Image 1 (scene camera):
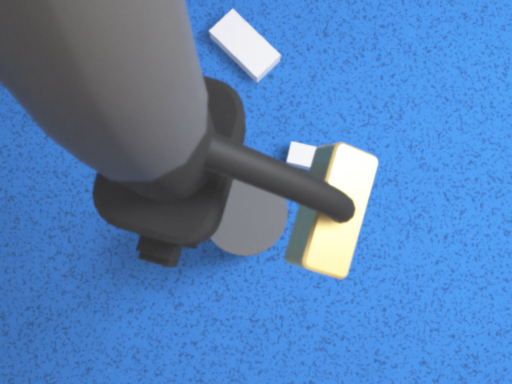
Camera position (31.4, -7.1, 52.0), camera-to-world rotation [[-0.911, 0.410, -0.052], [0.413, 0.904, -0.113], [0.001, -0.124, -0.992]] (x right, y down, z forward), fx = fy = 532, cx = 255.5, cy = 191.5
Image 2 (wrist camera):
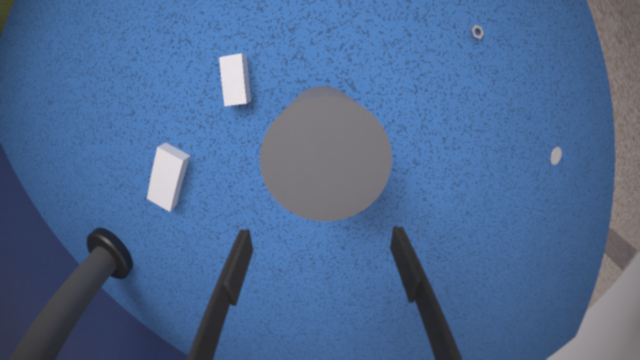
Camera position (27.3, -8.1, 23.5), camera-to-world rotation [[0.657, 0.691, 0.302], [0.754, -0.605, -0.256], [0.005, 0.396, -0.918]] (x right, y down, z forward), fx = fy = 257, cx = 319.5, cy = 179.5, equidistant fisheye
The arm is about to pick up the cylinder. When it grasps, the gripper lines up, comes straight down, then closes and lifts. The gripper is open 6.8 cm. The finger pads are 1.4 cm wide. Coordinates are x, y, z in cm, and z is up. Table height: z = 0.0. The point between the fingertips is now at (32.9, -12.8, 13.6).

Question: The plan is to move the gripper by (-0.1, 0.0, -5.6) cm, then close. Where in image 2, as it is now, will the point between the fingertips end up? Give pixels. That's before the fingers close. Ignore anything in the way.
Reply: (319, 188)

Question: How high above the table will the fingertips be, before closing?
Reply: 8.0 cm

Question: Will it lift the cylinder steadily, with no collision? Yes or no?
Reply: No

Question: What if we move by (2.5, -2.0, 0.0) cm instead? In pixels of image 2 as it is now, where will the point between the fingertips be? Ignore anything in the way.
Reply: (323, 285)

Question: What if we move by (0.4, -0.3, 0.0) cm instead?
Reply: (322, 248)

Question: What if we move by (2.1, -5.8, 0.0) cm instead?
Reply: (272, 308)

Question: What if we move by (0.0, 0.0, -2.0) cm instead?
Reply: (320, 217)
